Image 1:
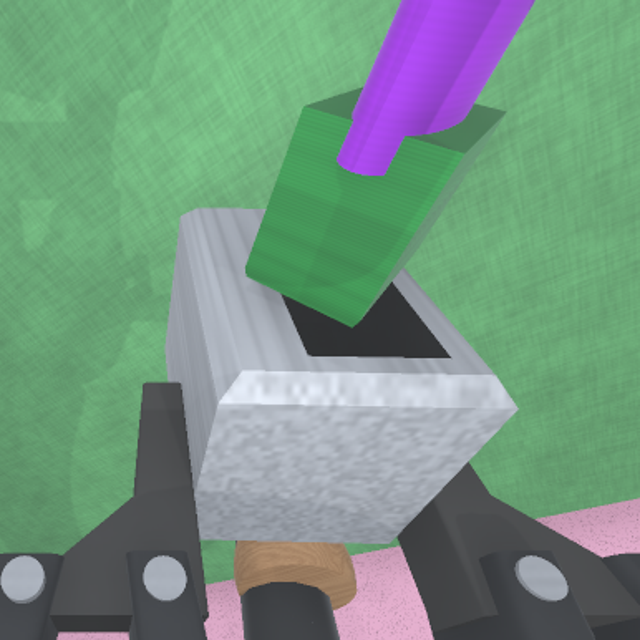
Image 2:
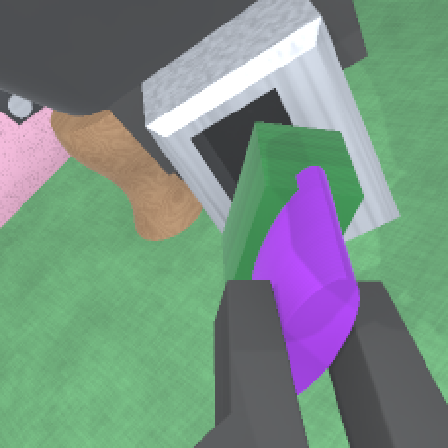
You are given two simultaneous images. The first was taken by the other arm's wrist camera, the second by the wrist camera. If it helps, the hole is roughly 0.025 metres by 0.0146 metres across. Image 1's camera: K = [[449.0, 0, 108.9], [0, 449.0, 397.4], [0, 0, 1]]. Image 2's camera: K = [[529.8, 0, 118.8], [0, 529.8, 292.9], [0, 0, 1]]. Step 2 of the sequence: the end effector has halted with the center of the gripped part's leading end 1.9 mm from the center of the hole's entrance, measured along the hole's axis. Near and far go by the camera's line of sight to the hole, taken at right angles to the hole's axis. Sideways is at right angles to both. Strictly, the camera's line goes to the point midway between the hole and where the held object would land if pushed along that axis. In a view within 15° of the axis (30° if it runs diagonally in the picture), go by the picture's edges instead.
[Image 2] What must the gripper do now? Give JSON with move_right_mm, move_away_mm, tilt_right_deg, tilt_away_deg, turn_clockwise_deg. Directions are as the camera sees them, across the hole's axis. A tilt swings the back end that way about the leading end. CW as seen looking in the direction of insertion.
{"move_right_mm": -0.9, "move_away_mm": -2.3, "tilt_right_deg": 6, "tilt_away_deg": 0, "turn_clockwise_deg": -39}
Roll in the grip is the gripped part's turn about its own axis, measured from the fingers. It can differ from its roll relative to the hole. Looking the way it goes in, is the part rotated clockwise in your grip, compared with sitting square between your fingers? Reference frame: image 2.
Yes
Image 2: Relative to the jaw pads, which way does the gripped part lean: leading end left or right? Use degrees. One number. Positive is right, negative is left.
5
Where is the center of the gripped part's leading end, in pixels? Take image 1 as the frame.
(333, 266)
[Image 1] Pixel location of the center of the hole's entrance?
(339, 290)
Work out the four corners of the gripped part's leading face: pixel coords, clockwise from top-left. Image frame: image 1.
(246, 276), (320, 222), (408, 257), (352, 327)
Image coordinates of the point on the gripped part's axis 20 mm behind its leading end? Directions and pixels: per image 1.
(436, 68)
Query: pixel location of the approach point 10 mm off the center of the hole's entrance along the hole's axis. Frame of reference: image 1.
(373, 208)
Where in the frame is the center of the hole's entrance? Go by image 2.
(263, 170)
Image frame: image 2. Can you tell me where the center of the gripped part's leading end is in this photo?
(274, 185)
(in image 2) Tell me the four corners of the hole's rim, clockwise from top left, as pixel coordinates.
(189, 138), (274, 87), (330, 200), (255, 236)
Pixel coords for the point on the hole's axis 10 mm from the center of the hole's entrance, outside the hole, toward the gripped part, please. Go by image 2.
(276, 206)
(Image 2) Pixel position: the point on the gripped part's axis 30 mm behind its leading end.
(299, 324)
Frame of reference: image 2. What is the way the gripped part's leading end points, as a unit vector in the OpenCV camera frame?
[0.08, -0.75, 0.66]
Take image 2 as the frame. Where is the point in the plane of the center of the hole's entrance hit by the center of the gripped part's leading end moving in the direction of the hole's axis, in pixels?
(272, 178)
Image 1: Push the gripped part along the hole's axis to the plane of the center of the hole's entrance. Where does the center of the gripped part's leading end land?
(328, 280)
